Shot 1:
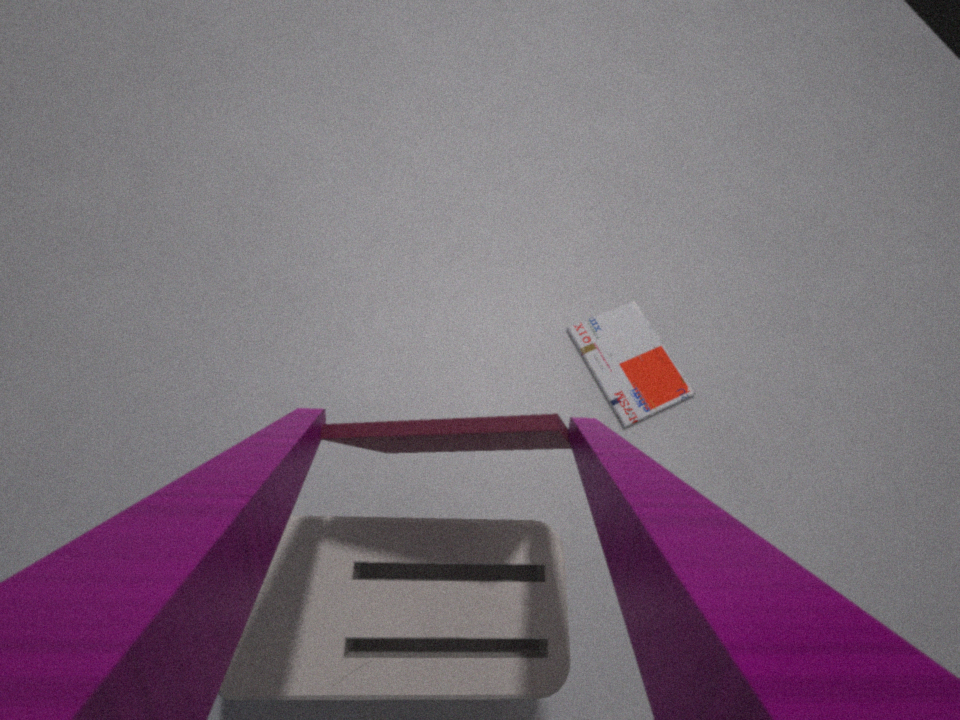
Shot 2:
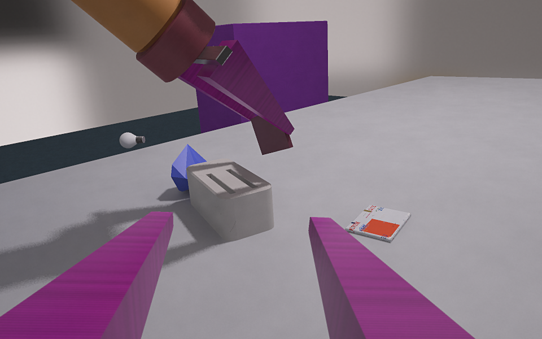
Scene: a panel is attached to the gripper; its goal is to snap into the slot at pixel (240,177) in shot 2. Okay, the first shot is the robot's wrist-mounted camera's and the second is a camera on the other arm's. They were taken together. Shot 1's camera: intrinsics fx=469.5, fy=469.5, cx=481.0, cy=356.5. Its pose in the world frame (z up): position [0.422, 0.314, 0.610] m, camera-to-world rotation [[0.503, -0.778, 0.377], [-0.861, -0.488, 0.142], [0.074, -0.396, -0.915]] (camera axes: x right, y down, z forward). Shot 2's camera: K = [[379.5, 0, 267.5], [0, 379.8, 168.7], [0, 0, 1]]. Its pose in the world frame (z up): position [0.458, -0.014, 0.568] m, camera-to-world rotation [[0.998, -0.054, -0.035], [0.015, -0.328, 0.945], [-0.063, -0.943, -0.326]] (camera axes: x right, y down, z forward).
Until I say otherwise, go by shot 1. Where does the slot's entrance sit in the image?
(450,572)

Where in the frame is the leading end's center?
(475,445)

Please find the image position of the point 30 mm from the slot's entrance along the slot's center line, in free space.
(451,575)

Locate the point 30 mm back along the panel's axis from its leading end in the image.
(441,431)

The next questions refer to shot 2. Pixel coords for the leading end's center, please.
(276,151)

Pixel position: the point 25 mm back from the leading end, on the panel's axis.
(268,125)

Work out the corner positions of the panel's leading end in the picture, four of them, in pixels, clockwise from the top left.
(262,155), (265,154), (293,146), (289,148)

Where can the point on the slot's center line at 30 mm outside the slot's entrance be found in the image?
(237,146)

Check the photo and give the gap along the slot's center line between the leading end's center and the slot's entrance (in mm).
19 mm

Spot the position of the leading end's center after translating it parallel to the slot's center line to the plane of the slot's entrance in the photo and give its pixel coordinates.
(277,171)

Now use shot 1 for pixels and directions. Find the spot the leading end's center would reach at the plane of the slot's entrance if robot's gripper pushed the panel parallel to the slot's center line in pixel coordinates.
(471,457)

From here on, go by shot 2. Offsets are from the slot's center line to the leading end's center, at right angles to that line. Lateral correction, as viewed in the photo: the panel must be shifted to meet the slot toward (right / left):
Left

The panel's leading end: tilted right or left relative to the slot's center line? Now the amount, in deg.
Right, 14.2 degrees

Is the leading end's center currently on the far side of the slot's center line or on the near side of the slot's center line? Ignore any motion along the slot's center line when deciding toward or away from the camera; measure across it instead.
Far side

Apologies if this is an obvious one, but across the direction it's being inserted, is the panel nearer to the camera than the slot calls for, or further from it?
further

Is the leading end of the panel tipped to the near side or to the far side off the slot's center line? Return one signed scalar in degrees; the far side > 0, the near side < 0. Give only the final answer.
-15.1

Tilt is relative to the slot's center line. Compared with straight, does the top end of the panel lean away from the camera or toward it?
away

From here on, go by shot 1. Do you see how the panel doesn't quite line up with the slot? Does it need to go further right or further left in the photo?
It needs to go further left.
